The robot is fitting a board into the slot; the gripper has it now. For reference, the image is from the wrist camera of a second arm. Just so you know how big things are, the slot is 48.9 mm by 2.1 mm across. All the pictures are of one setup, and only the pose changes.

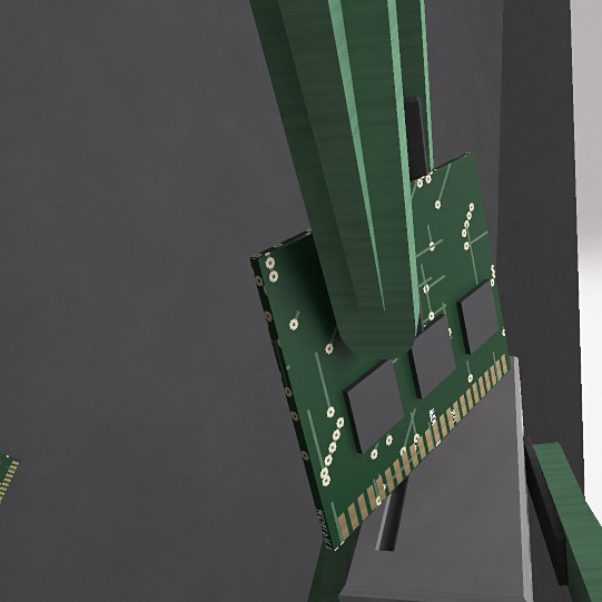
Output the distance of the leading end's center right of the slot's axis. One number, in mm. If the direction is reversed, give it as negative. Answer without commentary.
4.3
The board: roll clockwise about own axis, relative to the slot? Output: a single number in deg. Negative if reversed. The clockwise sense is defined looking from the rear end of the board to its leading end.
29
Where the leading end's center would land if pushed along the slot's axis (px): (439, 488)

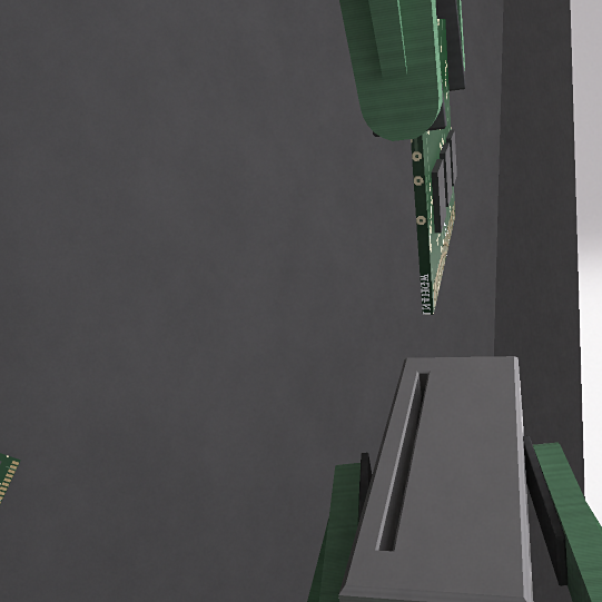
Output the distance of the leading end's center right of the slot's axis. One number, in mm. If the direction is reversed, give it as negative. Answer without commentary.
10.1
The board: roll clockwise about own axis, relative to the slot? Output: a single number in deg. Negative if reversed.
0
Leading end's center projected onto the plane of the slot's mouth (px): (458, 409)

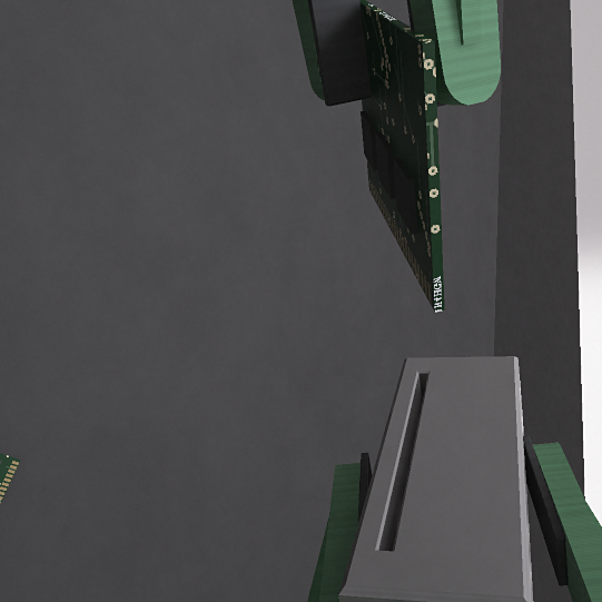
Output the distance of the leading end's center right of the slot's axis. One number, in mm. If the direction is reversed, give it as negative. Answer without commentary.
3.2
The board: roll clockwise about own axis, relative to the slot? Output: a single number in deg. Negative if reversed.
-22
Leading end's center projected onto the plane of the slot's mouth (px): (419, 399)

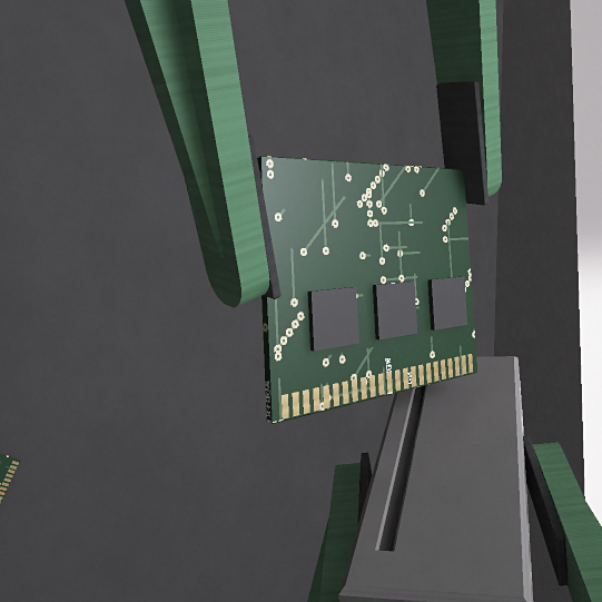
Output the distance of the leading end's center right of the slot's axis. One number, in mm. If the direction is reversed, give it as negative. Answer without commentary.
-2.7
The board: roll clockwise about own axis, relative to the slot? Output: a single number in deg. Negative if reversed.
36
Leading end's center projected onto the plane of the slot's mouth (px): (393, 443)

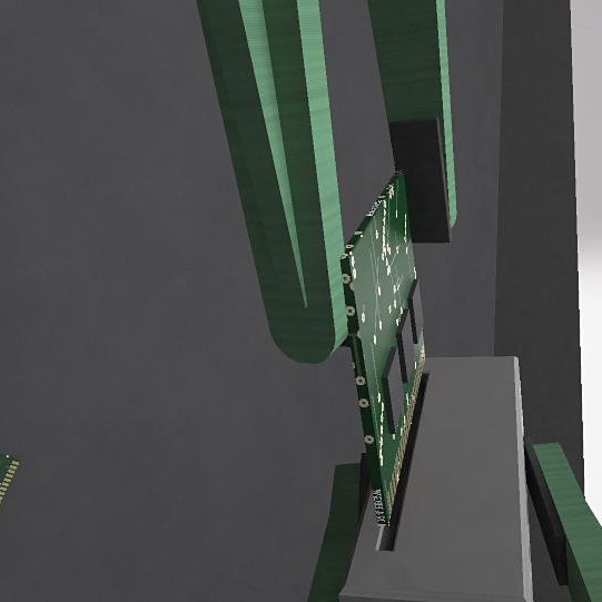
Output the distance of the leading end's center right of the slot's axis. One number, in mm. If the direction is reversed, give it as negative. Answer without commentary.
0.1
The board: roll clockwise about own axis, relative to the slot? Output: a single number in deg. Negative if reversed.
0
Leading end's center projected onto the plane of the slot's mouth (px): (408, 442)

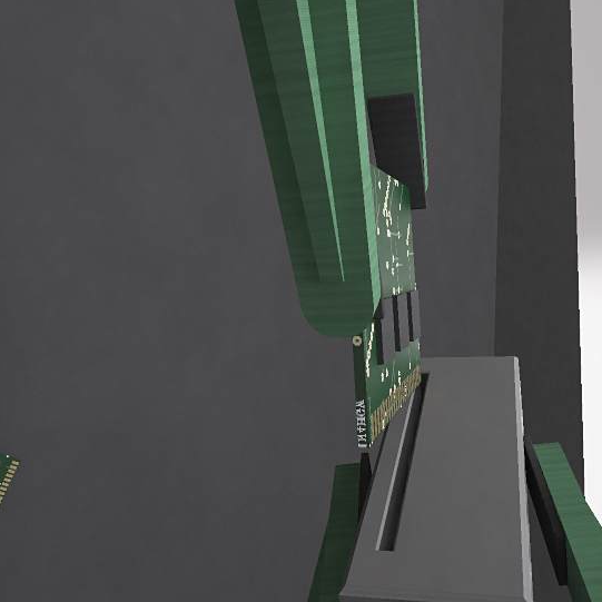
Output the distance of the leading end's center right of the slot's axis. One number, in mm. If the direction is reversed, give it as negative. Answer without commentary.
-1.2
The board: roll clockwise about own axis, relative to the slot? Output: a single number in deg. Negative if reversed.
0
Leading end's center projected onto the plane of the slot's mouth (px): (402, 451)

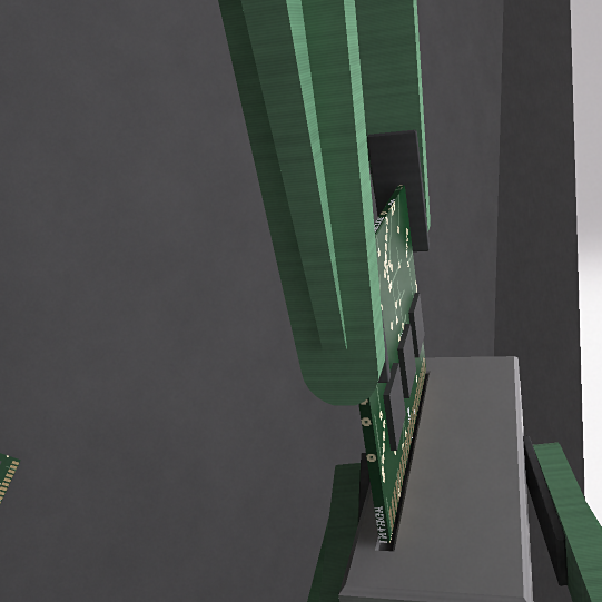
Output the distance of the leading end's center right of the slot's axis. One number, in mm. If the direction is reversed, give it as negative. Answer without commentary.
0.0
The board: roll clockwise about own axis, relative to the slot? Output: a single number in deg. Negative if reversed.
0
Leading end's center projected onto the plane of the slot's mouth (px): (408, 442)

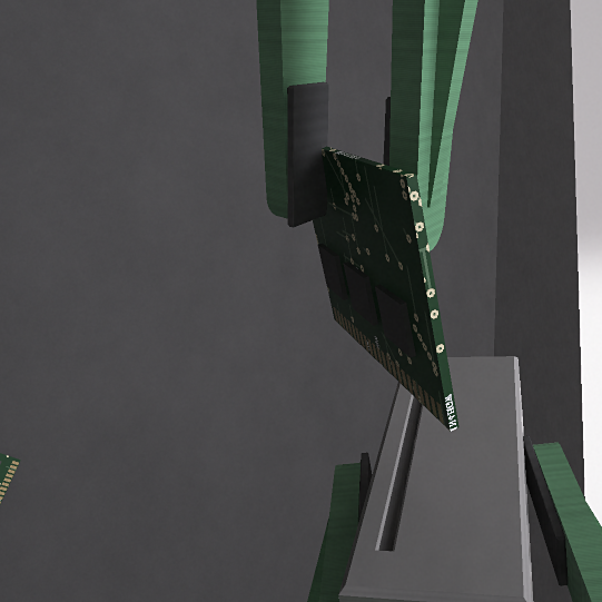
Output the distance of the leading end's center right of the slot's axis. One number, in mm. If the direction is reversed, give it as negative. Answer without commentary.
-2.2
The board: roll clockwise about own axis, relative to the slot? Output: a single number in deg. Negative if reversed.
-36
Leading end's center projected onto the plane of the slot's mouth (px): (393, 418)
